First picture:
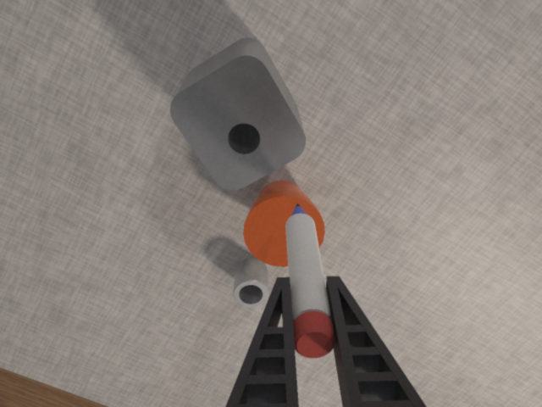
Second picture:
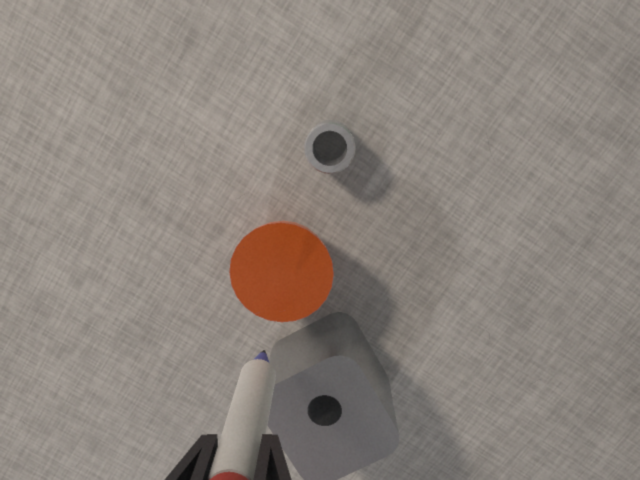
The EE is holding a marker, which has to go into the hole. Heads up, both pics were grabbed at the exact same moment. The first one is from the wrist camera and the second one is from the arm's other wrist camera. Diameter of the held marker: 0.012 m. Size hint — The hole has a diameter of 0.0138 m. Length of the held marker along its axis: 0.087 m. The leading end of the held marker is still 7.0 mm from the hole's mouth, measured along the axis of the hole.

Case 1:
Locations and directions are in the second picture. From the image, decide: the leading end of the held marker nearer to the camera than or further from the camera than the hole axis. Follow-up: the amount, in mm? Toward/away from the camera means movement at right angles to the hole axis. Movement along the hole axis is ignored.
25 mm nearer
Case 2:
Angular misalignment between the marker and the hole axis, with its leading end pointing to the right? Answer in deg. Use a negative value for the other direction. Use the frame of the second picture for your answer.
-1
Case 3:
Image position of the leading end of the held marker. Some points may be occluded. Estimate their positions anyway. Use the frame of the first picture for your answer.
(297, 204)
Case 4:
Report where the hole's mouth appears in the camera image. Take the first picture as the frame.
(244, 138)
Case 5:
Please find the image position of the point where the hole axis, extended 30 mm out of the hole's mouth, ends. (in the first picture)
(242, 166)
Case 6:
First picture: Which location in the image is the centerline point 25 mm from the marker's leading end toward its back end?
(301, 233)
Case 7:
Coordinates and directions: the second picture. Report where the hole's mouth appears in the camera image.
(324, 410)
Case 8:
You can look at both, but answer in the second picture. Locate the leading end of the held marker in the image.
(263, 351)
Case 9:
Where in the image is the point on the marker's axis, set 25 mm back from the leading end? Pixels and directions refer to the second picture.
(256, 383)
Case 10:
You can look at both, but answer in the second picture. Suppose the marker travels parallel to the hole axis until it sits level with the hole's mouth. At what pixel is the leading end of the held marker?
(266, 343)
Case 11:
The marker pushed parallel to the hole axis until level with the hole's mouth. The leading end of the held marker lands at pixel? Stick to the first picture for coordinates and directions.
(296, 197)
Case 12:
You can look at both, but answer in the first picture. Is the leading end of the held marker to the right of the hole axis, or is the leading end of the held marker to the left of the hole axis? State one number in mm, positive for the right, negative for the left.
21
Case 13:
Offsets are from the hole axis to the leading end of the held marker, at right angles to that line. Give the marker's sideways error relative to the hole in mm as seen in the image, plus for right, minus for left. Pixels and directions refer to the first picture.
+21 mm
